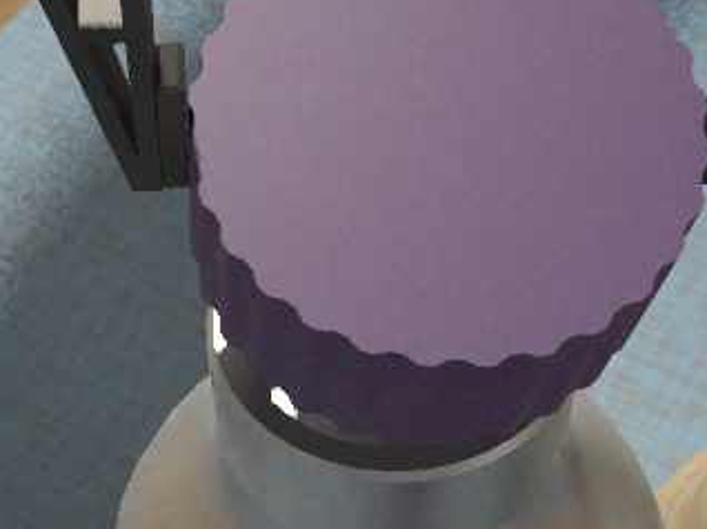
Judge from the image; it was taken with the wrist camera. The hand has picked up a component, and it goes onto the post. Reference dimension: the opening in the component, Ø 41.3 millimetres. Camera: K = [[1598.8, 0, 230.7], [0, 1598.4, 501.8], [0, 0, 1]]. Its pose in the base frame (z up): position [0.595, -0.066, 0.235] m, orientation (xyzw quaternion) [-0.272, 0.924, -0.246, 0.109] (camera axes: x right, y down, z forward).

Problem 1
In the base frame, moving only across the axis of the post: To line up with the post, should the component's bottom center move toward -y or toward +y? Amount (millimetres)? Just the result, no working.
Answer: +y, 2 mm
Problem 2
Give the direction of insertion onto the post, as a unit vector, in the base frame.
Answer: [0.00, 0.00, -1.00]
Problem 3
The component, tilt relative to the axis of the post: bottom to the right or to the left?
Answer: left
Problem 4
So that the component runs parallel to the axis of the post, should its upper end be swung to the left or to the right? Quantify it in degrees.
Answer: left, 5 degrees
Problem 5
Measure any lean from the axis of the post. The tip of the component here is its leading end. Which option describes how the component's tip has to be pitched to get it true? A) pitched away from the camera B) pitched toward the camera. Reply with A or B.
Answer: B
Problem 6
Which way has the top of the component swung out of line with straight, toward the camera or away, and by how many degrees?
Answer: Toward the camera, 13°
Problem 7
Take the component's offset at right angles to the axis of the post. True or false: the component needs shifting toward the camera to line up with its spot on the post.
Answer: True
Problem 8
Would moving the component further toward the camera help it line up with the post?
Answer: Yes
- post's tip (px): [393, 317]
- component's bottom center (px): [421, 228]
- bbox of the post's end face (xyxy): [213, 181, 577, 470]
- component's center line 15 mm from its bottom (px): [441, 152]
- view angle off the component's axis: 28 degrees
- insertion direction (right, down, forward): [0.07, 0.51, 0.86]
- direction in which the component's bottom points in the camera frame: [-0.01, 0.30, 0.96]
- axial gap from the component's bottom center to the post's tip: 13 mm
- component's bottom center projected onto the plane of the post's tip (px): [417, 309]
